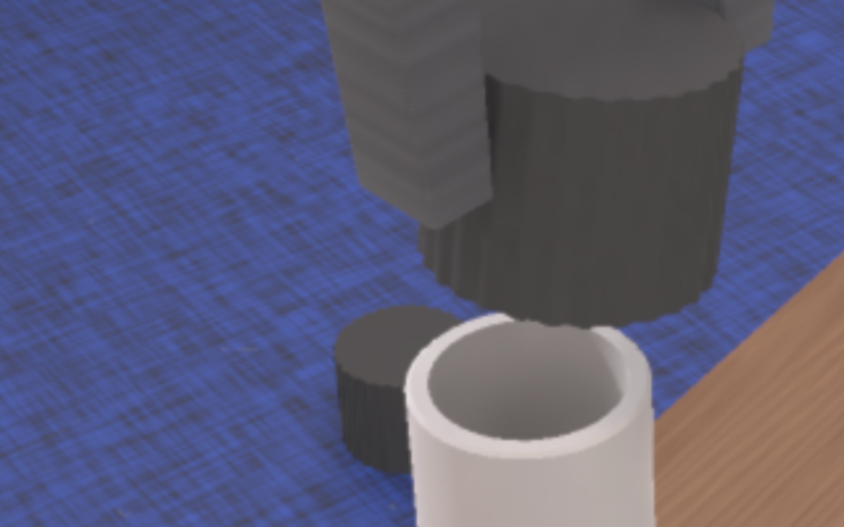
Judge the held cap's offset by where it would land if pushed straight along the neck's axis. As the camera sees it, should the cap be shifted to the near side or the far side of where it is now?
the near side

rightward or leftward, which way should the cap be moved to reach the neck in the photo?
leftward

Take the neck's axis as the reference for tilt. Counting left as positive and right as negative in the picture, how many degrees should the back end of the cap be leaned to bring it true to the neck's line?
7°

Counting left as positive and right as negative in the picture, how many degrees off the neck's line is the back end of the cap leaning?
-7°

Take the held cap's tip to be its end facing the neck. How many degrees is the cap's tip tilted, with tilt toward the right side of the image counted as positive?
-7°

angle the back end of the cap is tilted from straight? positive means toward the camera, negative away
-6°
